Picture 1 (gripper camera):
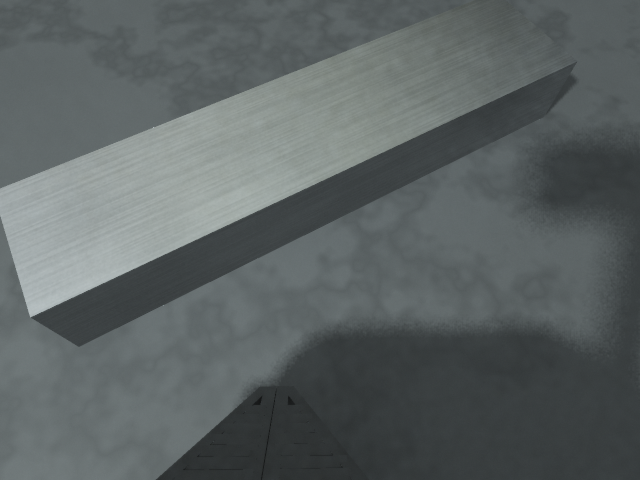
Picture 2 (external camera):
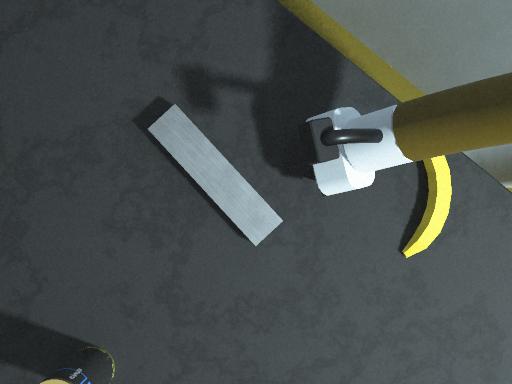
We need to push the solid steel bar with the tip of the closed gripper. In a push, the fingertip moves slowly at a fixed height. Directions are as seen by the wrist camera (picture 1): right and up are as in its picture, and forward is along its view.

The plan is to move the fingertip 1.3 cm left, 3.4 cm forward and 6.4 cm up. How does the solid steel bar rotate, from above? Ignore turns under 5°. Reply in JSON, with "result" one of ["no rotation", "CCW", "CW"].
{"result": "CW"}

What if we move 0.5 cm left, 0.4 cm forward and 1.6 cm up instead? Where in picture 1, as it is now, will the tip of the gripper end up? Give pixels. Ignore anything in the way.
(260, 326)

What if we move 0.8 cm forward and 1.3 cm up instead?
(279, 338)

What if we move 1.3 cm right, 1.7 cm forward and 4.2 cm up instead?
(328, 230)
